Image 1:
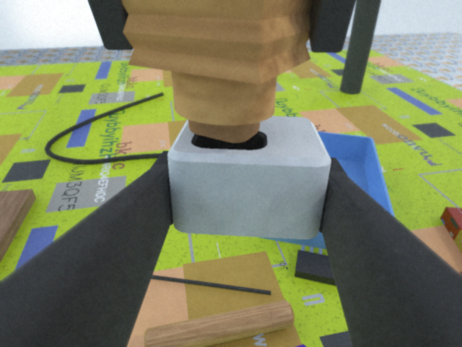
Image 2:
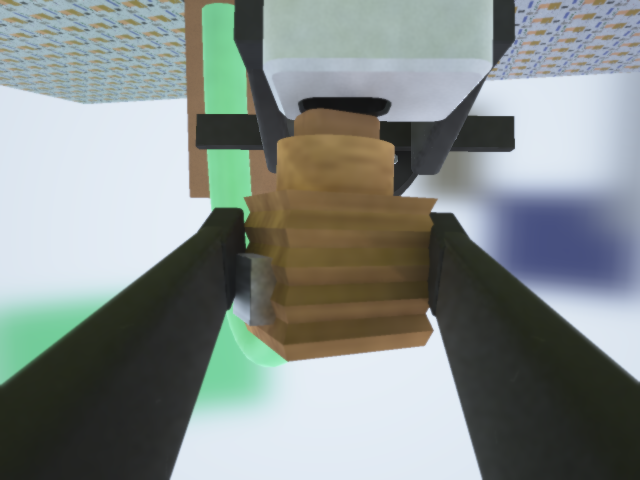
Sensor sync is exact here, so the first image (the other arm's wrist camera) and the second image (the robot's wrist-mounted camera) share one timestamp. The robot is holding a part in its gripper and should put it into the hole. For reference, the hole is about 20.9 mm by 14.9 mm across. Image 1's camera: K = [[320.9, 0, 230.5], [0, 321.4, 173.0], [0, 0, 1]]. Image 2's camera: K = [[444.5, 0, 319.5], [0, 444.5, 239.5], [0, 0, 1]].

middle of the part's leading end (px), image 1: [224, 130]
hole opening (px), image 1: [229, 138]
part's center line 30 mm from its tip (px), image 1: [222, 20]
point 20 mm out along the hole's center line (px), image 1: [230, 70]
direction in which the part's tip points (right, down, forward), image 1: [0.00, 0.87, 0.50]
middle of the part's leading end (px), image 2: [337, 118]
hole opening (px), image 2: [344, 108]
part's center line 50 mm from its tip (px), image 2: [332, 316]
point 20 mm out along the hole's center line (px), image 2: [343, 187]
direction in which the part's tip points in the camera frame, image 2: [0.02, -1.00, -0.03]
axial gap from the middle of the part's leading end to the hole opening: 2.6 mm
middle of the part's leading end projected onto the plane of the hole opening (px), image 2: [337, 108]
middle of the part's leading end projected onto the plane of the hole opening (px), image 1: [224, 138]
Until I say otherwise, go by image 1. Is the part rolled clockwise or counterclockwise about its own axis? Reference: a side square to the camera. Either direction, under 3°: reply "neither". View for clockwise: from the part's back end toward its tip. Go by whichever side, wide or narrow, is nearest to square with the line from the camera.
clockwise
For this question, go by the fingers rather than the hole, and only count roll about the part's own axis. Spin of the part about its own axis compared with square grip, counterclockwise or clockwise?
clockwise
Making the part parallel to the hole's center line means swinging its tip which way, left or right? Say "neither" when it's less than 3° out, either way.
neither
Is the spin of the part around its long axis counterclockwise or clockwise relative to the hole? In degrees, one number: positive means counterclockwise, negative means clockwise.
-27
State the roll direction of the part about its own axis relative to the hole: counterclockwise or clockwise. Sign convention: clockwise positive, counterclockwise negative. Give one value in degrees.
27
